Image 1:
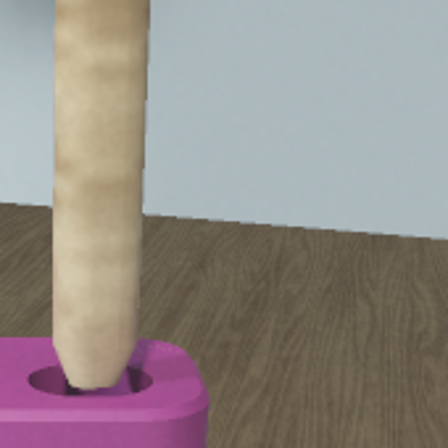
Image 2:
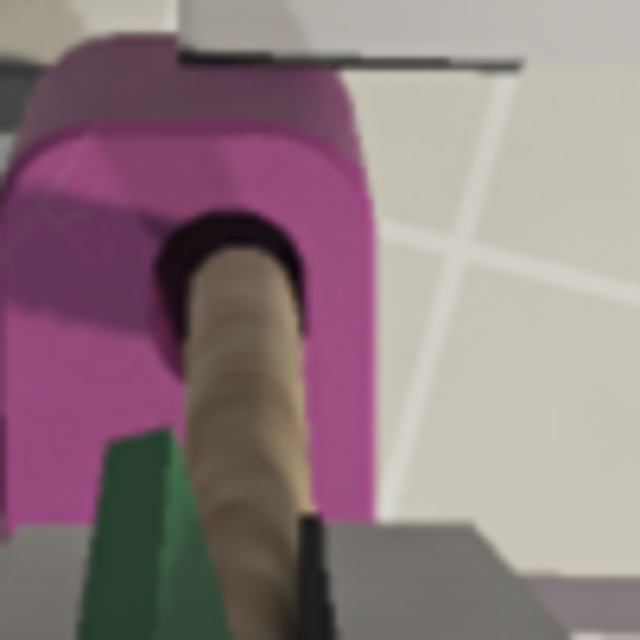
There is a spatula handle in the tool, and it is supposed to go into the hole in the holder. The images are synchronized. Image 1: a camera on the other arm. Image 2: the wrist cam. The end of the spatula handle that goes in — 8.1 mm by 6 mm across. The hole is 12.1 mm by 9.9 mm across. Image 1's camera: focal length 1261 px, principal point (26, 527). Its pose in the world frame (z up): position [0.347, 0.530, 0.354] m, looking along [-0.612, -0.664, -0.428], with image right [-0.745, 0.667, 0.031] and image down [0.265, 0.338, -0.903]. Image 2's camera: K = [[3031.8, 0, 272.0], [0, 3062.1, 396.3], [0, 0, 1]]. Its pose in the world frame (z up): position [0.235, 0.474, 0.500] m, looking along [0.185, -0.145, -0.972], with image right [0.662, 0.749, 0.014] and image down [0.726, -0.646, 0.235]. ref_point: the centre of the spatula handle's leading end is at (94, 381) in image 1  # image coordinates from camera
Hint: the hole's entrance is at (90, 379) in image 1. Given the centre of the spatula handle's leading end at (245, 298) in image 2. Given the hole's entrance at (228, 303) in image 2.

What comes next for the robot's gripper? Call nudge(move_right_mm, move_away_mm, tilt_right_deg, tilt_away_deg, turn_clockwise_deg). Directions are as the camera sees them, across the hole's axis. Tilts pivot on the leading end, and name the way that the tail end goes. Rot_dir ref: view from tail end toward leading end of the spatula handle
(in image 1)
nudge(-0.4, 1.0, 0, 0, 15)
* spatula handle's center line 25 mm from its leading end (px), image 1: (100, 108)
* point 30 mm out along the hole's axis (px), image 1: (97, 48)
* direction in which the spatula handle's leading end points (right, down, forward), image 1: [0.00, 0.91, 0.42]
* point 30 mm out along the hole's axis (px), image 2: (226, 438)
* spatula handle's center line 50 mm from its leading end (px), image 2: (247, 554)
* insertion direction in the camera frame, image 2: [-0.01, -0.27, 0.96]
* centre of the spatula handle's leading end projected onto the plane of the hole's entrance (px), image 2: (245, 297)
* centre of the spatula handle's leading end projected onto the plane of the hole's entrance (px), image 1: (94, 383)
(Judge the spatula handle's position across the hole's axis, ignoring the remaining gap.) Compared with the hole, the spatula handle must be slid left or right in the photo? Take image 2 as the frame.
Left
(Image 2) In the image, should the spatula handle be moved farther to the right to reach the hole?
No
